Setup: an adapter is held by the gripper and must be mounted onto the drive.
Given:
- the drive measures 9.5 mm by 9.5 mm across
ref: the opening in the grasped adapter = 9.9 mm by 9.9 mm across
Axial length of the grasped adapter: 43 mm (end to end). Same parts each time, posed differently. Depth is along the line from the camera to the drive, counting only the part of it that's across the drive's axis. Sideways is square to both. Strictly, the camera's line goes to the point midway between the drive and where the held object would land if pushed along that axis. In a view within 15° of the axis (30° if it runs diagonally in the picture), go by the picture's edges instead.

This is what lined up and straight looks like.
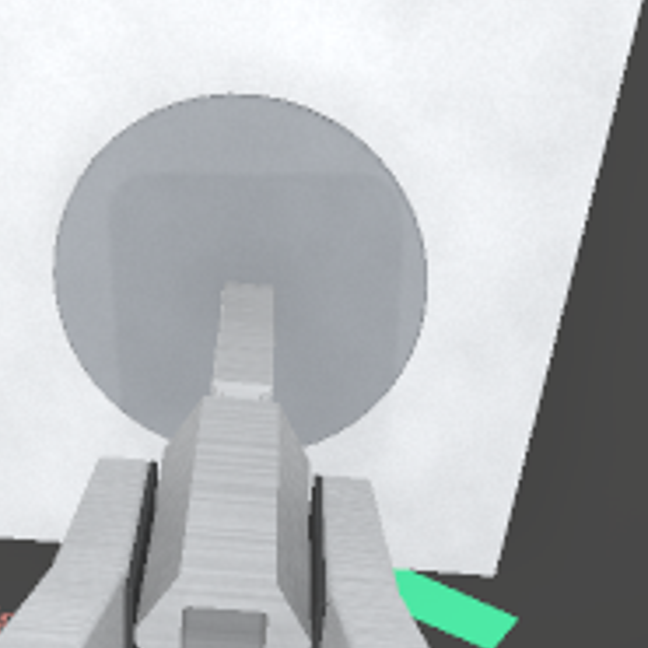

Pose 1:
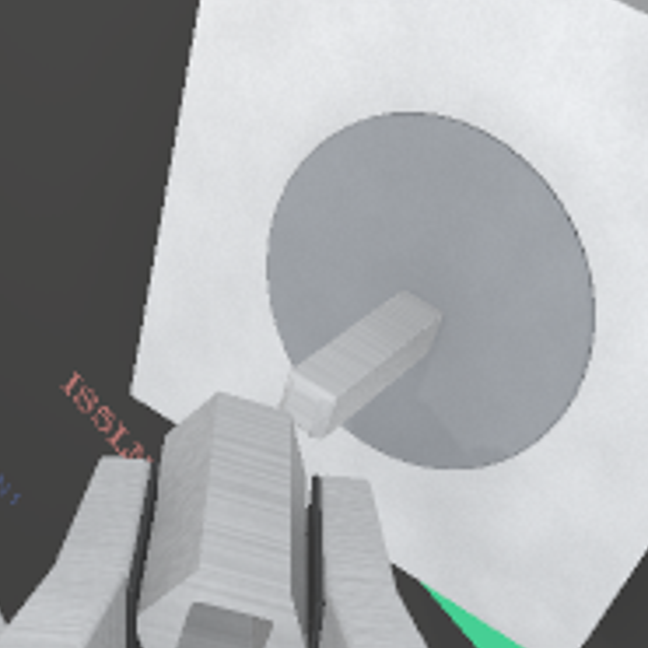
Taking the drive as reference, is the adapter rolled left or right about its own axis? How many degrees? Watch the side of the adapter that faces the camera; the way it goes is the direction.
right, 1.4°
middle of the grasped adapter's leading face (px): [236, 454]
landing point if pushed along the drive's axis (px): [318, 391]

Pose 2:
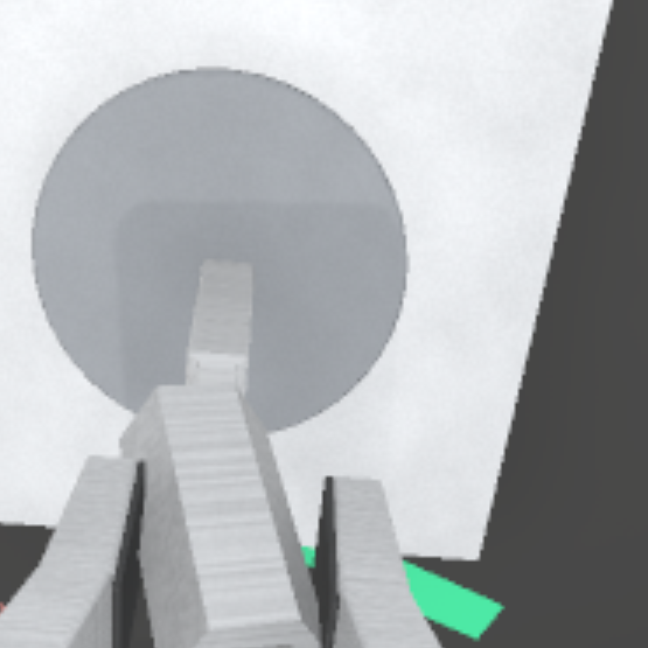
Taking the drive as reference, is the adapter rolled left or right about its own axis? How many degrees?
left, 1.3°
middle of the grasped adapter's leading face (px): [193, 433]
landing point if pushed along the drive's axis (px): [199, 387]

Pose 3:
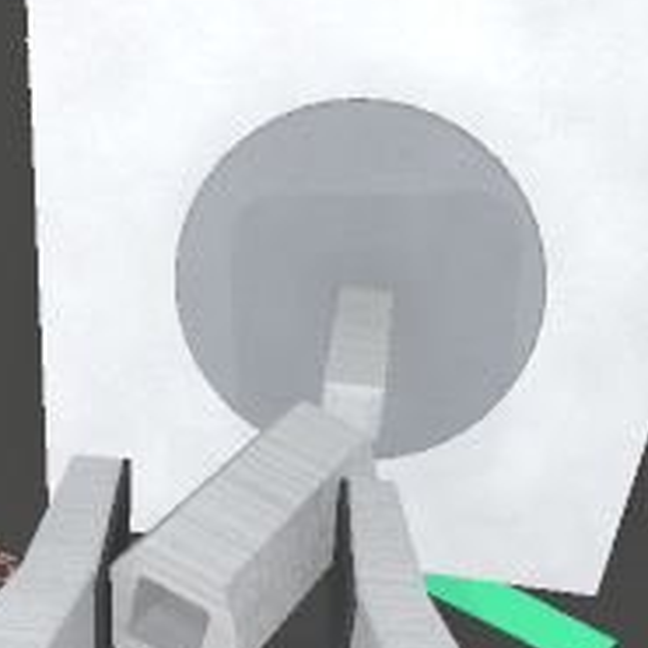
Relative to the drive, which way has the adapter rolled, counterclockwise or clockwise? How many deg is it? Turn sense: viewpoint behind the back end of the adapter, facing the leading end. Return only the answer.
clockwise, 10.0°
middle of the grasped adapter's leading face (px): [319, 468]
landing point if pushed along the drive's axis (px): [326, 423]

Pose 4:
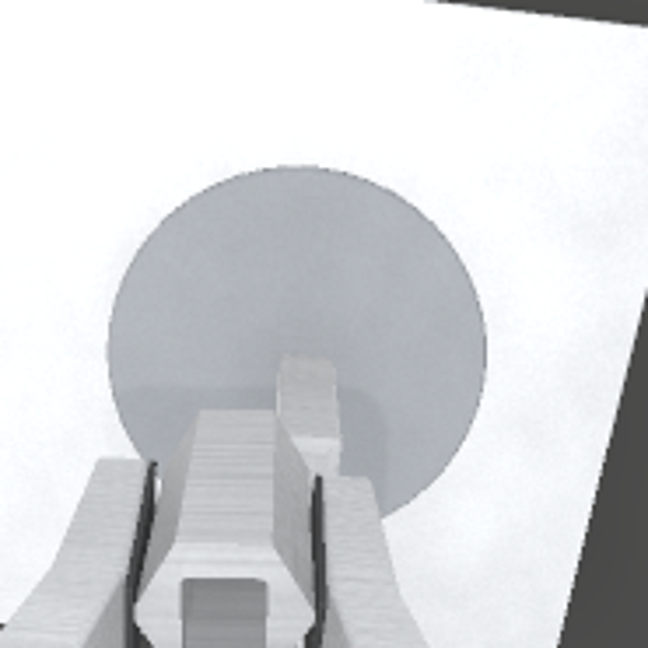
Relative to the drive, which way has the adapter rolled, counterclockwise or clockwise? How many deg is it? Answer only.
counterclockwise, 4.2°
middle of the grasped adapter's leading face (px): [237, 468]
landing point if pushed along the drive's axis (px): [238, 467]
